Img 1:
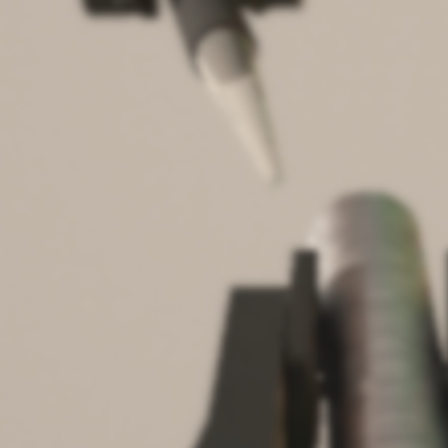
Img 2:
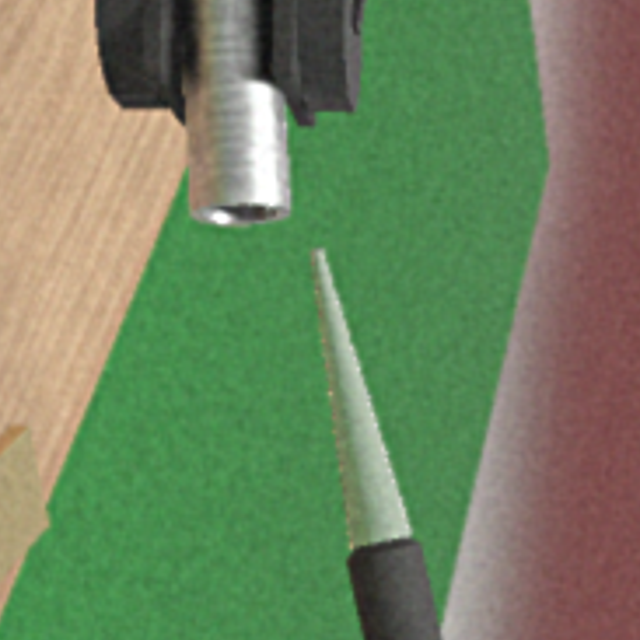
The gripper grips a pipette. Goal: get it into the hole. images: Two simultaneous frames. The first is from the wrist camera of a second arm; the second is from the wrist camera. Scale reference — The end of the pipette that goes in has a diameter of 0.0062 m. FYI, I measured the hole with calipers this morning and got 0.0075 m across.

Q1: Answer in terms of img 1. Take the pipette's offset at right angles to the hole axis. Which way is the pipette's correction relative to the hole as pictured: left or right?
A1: Right

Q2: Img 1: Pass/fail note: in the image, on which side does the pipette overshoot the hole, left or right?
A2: Left

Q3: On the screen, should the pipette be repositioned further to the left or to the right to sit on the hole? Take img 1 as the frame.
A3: It should be repositioned further to the right.

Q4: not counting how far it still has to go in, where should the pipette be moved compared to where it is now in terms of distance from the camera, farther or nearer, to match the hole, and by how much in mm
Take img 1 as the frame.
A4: farther, 4.1 mm

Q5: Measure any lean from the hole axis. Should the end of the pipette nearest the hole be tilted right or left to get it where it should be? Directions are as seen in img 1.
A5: left

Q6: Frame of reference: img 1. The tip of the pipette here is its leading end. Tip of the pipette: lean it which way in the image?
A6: Left

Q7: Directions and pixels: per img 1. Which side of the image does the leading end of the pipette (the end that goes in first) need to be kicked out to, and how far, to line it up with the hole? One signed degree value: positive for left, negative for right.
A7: 9°
